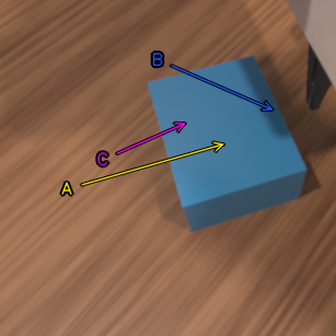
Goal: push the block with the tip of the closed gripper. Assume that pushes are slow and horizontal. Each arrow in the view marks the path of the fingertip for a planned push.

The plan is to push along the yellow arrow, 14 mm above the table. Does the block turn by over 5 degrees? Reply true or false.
false
